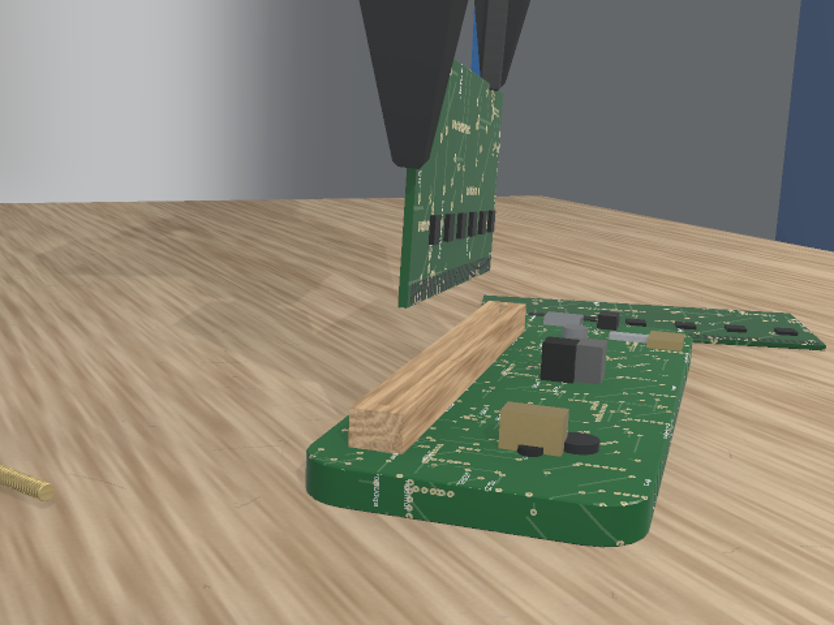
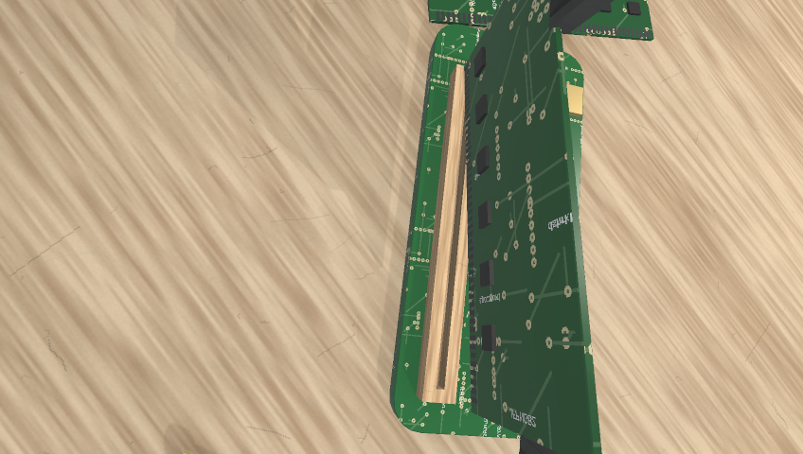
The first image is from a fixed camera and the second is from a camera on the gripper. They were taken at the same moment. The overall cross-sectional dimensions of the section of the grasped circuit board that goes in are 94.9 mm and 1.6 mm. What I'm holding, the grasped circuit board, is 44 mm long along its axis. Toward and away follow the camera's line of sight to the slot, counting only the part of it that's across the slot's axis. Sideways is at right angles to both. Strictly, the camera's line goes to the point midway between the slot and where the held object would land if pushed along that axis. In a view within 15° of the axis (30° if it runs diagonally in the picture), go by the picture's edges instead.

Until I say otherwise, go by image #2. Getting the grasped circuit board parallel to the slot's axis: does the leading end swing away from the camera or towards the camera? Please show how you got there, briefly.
Leading end at (469, 219)
30 mm back along its center line: (526, 178)
If it were straight, that would be at (526, 191)
The difference has a component of 7.2 px away from the camera
At about 4.49 px/mm, that's 7.2 / 4.49 = 1.6 mm
Its back end leans asin(1.6 / 30) = 3° that way, so its leading end points towards the camera
So: Away

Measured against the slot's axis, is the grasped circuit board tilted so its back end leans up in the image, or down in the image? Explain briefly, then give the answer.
Leading end at (469, 219)
30 mm back along its center line: (526, 178)
If it were straight, that would be at (526, 191)
The difference has a component of 11.3 px up in the image
At about 5.1 px/mm, that's 11.3 / 5.1 = 2.2 mm
Its back end leans asin(2.2 / 30) = 4° that way, so its leading end points down in the image
So: Up

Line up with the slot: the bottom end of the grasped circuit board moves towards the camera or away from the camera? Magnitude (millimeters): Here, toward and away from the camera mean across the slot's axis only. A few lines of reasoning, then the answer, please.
Image #2: leading end at (469, 219), slot at (456, 221)
Image #1: leading end at (453, 285), slot at (455, 345)
Let g be the gap along the axis, d the offset away from image #2's camera, and s the offset downward in image #2
s ≈ 1.3 mm
In image #2 it looks 3.4 mm out along the axis: 0.38 g + 0.93 d - 0.01 s = 3.4
In image #1 it looks 12.3 mm out along the axis: 0.97 g + 0.08 d - 0.22 s = 12.3
Solving: g = 13.1 mm, d = -1.7 mm
So: 1.7 mm away

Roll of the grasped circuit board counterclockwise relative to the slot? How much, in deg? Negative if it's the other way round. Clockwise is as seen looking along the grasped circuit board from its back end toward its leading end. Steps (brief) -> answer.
Across its leading end, its midline runs from (466, 74) to (473, 400)
Matched to the slot, that would run from (477, 76) to (459, 400)
So it's rolled about 4° counterclockwise
So: 4

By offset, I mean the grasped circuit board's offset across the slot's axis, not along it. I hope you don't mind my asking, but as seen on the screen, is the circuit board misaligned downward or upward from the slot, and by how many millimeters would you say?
Downward, 1.3 mm

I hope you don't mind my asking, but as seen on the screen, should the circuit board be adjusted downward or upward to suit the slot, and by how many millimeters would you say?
Upward, 1.3 mm
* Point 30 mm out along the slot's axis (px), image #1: (462, 203)
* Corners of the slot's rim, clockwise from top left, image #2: (466, 81), (473, 83), (445, 383), (436, 382)
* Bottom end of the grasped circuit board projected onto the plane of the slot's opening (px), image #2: (453, 228)
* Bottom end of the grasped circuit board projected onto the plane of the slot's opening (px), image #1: (450, 347)

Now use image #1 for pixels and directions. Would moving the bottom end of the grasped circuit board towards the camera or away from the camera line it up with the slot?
Away

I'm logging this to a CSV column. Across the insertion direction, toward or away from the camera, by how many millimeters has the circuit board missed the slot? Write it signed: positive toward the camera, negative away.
1.8
